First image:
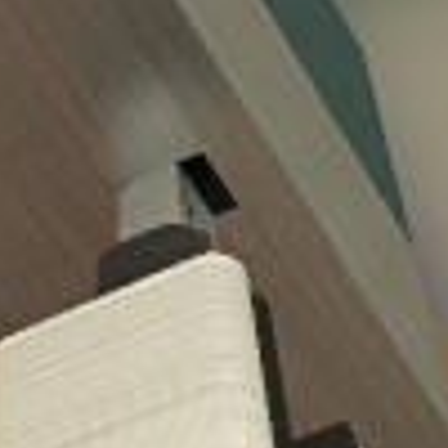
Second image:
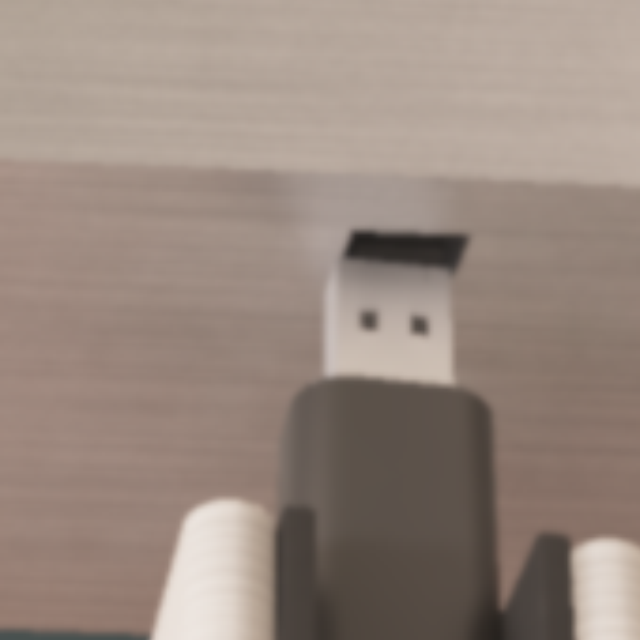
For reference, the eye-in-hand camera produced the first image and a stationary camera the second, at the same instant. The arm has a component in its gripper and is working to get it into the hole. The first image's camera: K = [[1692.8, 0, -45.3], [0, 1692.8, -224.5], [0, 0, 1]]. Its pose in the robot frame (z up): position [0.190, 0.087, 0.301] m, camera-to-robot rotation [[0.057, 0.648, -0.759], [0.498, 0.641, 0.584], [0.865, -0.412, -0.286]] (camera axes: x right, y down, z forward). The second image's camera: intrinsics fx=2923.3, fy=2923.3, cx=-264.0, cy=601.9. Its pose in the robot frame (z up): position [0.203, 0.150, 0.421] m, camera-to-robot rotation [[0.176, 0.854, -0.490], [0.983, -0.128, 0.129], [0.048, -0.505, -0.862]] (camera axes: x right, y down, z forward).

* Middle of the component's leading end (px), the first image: [162, 201]
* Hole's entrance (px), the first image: [186, 193]
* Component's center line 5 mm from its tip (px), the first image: [165, 234]
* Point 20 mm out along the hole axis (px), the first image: [203, 351]
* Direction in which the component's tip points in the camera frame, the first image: [0.05, -0.42, 0.91]
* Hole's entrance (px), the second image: [398, 266]
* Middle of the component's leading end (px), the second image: [382, 293]
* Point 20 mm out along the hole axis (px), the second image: [427, 501]
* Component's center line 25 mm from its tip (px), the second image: [386, 579]
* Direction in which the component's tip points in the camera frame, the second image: [0.11, -0.83, 0.54]
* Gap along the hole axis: 1 mm
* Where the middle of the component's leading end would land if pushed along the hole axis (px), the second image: [381, 285]
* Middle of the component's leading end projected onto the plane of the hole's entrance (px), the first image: [161, 197]
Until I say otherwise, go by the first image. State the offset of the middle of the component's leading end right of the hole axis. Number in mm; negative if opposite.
-3
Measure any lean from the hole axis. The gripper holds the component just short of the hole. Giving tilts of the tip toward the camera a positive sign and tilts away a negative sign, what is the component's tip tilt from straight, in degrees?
-6°
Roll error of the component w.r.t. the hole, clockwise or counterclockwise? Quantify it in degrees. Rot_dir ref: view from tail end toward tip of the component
Counterclockwise, 1°
